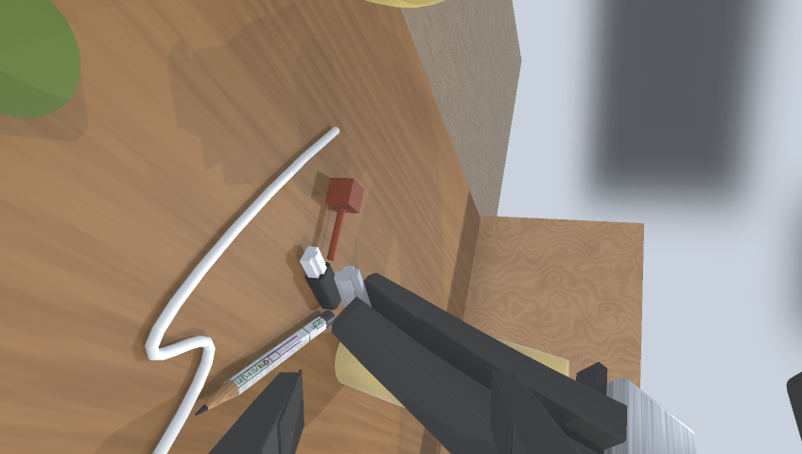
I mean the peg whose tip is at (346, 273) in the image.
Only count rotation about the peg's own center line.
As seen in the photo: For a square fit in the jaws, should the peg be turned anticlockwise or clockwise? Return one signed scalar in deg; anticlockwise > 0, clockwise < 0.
-15
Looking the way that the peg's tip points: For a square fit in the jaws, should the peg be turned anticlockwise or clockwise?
anticlockwise
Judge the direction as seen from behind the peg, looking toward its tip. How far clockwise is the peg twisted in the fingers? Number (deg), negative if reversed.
+15
